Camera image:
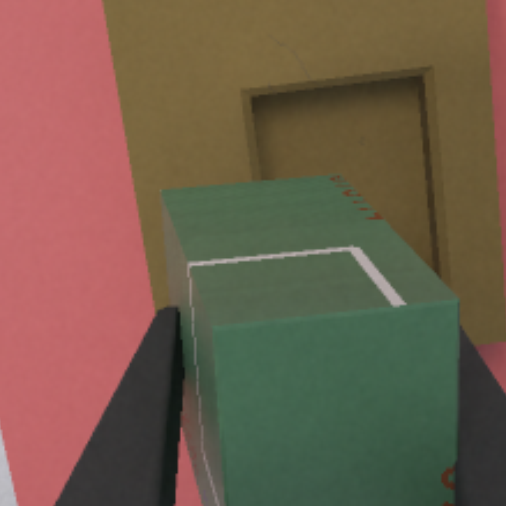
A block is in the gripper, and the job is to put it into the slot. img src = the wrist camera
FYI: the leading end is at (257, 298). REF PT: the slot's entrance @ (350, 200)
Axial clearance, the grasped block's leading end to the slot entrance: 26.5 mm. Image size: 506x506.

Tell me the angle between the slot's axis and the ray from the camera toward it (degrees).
15.0 degrees

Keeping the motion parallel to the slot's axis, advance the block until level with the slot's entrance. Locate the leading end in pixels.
(252, 240)

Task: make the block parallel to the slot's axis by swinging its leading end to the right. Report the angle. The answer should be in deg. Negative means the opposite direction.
7.3

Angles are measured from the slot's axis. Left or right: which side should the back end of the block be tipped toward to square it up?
Left

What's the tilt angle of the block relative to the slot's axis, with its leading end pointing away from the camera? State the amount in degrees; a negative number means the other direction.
-3.2

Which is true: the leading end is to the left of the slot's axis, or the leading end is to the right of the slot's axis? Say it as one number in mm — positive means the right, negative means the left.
-15.2

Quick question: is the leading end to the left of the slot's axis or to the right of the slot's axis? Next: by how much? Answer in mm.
Left, 15.2 mm

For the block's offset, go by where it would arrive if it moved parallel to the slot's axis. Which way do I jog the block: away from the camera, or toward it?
toward

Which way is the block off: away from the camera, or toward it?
away

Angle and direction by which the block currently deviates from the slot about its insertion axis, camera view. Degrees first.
4.2° clockwise

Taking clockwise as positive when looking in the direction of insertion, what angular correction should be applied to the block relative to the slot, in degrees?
-4.2°
